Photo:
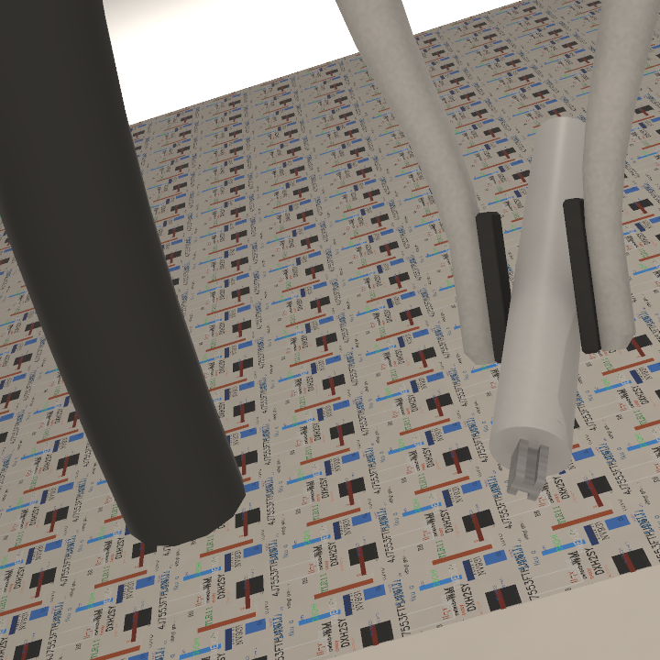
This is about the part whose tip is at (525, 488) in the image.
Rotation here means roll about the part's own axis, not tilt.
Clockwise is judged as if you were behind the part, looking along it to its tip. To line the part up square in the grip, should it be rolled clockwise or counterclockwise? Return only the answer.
clockwise
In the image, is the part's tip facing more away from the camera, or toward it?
toward
